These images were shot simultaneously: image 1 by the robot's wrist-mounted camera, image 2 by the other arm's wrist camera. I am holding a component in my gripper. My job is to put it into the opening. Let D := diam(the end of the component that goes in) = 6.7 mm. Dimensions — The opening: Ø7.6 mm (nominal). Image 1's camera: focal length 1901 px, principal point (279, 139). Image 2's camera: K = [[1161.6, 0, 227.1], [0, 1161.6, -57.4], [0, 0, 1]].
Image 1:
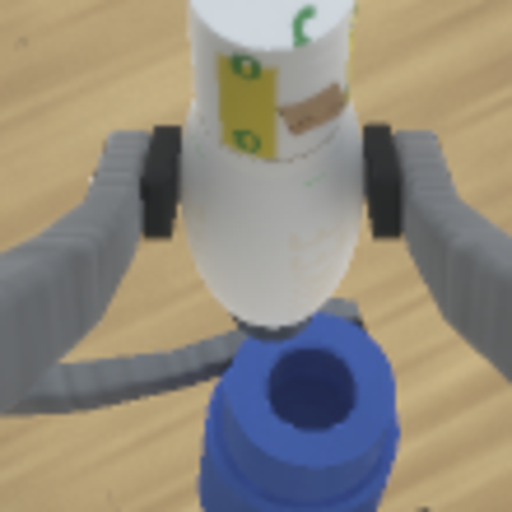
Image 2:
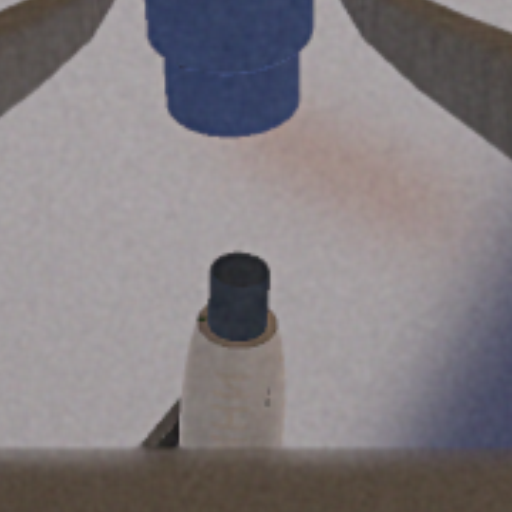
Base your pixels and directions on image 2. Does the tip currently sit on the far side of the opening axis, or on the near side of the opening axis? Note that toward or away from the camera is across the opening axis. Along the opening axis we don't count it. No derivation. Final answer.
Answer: near side
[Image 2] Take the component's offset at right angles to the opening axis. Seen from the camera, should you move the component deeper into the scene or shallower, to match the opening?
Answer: Deeper
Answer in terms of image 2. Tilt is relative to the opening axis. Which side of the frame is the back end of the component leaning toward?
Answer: Left
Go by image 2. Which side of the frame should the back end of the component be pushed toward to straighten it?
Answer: Right
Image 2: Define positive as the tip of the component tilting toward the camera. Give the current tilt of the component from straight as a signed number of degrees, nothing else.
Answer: -6
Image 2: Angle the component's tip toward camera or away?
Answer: toward
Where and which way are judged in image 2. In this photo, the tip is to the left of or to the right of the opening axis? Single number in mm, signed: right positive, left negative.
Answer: +0.1
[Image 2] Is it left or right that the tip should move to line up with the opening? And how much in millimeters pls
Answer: left, 0.1 mm
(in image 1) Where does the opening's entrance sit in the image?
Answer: (312, 387)
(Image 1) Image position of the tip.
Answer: (272, 301)
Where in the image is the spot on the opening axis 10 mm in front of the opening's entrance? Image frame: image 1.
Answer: (324, 337)
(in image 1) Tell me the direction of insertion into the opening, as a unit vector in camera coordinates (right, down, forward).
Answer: [-0.08, 0.51, 0.85]
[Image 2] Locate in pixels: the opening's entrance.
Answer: (232, 98)
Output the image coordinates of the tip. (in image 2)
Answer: (240, 269)
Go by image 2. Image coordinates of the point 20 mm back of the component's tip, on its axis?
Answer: (232, 416)
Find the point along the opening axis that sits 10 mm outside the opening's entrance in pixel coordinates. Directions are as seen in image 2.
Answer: (235, 175)
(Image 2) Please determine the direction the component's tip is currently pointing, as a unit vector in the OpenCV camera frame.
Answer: [0.04, -0.94, -0.33]
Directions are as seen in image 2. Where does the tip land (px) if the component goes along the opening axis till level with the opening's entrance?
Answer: (234, 125)
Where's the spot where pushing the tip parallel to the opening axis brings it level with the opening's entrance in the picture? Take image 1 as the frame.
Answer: (255, 400)
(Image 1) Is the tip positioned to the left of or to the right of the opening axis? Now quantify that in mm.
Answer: left, 4.5 mm
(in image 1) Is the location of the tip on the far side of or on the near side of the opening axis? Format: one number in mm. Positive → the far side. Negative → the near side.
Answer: -2.2
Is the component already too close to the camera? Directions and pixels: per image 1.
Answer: Yes
